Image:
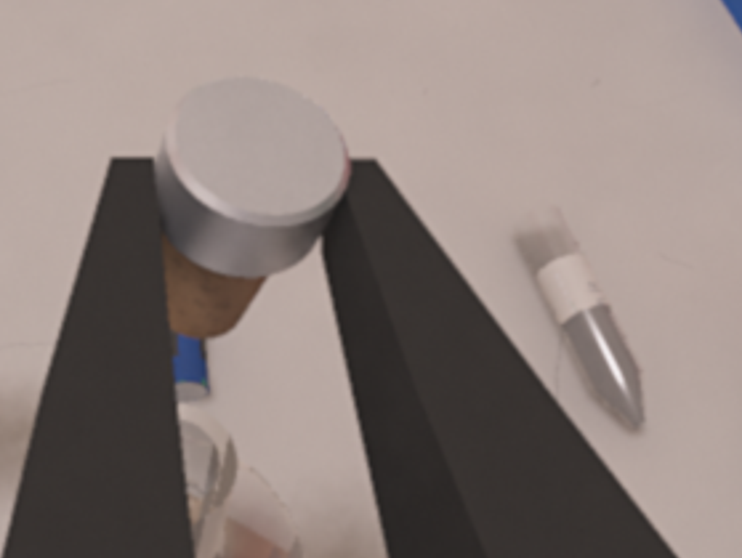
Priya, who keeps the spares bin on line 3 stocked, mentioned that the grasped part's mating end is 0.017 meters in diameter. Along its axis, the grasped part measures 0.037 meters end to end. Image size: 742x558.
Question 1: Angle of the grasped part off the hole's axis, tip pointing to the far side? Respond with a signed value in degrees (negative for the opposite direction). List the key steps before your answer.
If it were straight, the grasped part would be seen about 30° from end-on
It's seen about 34° from end-on
Its top leans 34 - 30 = 4° to the far side, so its tip points to the near side
Answer: -4
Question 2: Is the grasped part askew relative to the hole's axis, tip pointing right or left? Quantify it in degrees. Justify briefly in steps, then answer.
Tip at (197, 297)
30 mm back along its center line: (247, 175)
If it were straight, that would be at (214, 180)
The difference has a component of 32.6 px right
At about 7.8 px/mm, that's 32.6 / 7.8 = 4.2 mm
Its top leans asin(4.2 / 30) = 8° that way, so its tip points left
Answer: 8 degrees left
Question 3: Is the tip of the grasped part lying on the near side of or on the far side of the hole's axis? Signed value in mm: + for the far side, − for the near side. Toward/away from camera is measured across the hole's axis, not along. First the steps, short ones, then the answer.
Tip at (197, 297), hole at (173, 461)
Gap along the axis ≈ 61.8 mm
Pushed straight in, it lands at (174, 461)
Its miss has a component of 0.1 px to the far side
Scale that way ≈ 4.97 px/mm
Offset = 0.1 / 4.97 = 0.0 mm
Answer: 0.0
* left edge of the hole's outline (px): (127, 454)
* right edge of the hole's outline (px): (219, 468)
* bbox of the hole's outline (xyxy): [127, 419, 219, 505]
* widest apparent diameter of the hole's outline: 93 px
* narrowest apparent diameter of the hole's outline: 86 px
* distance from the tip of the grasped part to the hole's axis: 0.1 mm
